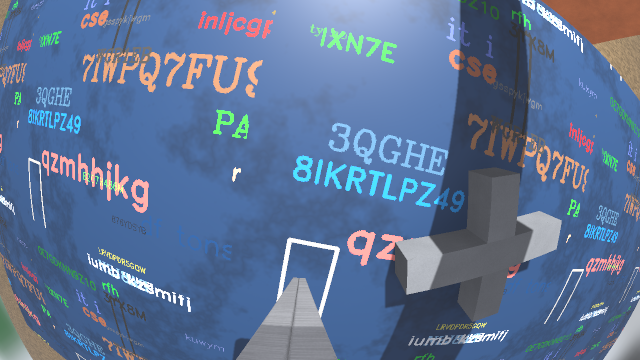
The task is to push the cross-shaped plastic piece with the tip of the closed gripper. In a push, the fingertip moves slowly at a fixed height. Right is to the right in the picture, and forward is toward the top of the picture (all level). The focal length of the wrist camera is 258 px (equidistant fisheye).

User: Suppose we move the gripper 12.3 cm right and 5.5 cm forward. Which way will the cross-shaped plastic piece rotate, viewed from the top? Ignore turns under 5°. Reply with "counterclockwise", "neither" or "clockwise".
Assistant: clockwise

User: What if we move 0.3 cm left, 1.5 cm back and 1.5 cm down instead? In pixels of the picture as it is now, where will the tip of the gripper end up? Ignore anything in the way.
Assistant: (297, 293)

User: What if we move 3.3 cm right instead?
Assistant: (365, 286)

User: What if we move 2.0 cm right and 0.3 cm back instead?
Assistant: (339, 292)
